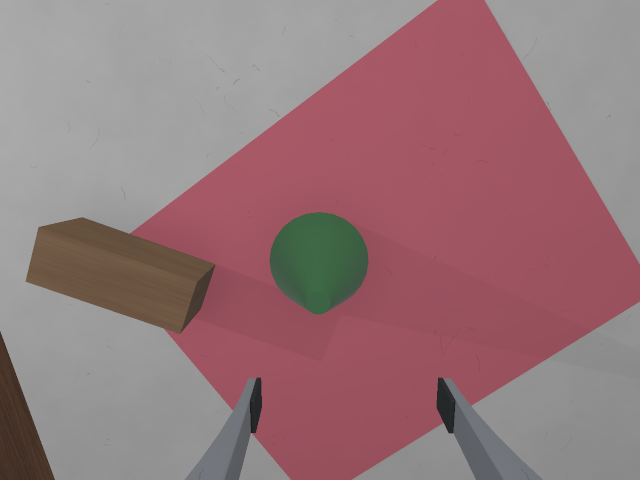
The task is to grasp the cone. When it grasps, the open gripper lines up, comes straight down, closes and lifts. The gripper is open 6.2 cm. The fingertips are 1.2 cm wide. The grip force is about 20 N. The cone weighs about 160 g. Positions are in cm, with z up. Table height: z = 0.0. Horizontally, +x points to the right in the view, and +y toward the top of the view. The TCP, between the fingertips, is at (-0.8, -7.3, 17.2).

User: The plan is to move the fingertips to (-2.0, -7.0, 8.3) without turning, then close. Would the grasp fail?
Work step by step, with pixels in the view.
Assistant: Open fingertips: (263, 299) and (372, 299)
Their height above the table: 8.3 cm
Way in: clear.
The fingers overlap it by 1.1 cm from their tips.
Width at the pads: 2.0 cm
Once gripped, the pads press on it about 20° from head-on.
Weight: about 160 g
Center of mass: (318, 270), 0.2 cm horizontally from the middle of where it's gripped
The pads can hold that.
Answer: No.
